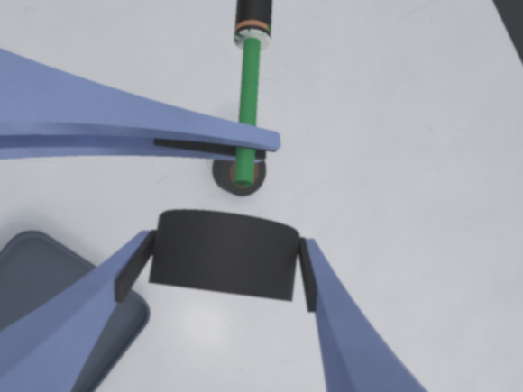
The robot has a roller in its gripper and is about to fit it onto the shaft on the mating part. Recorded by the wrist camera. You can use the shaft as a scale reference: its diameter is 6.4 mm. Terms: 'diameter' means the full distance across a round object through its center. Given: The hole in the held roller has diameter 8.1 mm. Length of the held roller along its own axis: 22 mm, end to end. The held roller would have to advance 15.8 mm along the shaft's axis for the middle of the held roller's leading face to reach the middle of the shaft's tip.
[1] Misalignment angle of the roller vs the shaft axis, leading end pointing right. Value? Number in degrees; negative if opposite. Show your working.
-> Leading end at (230, 223)
20 mm back along its center line: (221, 286)
If it were straight, that would be at (225, 286)
The difference has a component of 4.6 px left
At about 3.23 px/mm, that's 4.6 / 3.23 = 1.4 mm
Its tail end leans asin(1.4 / 20) = 4° that way, so its leading end points right
Answer: 4
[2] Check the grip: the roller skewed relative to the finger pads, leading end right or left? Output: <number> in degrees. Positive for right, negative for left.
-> 4
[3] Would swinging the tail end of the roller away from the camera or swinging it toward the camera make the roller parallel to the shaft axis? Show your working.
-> If it were straight, the roller would be seen about 75° from end-on
It's seen about 82° from end-on
Its tail end leans 82 - 75 = 7° away from the camera, so its leading end points toward the camera
Answer: Toward
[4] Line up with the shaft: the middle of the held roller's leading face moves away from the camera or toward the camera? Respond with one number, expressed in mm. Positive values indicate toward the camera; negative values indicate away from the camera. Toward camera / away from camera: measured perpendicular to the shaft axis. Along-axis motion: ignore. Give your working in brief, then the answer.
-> Leading end at (230, 223), shaft at (243, 183)
Gap along the axis ≈ 15.8 mm
Pushed straight on, it lands at (233, 177)
Its miss has a component of 5.6 px toward the camera
Scale that way ≈ 1.02 px/mm
Offset = 5.6 / 1.02 = 5.5 mm
Answer: -5.5
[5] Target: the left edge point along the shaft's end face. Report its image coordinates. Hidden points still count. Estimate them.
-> (234, 182)
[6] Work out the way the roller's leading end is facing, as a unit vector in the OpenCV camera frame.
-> [0.13, -0.98, 0.17]
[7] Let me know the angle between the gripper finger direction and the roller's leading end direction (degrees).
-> 64°
